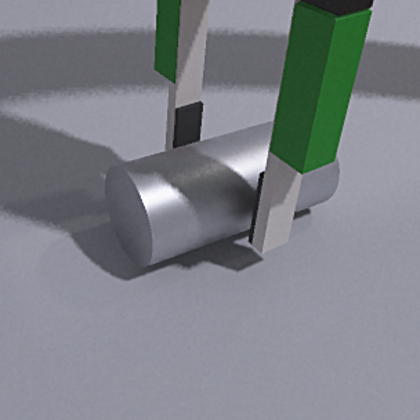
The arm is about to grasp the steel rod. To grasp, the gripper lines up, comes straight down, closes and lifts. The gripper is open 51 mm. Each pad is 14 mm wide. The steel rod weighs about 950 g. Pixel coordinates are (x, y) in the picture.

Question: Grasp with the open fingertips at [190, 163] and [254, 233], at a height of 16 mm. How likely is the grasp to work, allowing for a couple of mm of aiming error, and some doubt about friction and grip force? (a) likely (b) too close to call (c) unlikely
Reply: a
